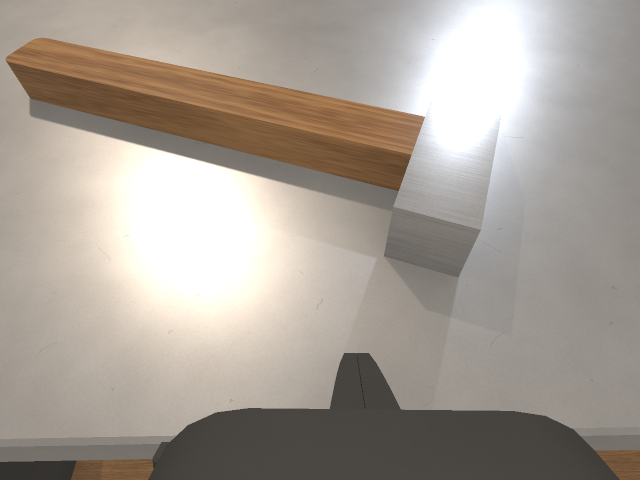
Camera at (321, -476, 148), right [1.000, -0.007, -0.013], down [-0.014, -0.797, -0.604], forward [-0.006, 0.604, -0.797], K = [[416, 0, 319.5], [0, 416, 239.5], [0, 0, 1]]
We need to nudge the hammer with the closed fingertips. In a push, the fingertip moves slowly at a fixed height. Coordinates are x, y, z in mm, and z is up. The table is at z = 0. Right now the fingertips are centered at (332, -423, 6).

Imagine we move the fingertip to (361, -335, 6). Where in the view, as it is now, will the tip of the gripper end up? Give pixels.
(406, 181)

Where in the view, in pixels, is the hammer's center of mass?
(417, 155)

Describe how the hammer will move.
It slides along with almost no turn.
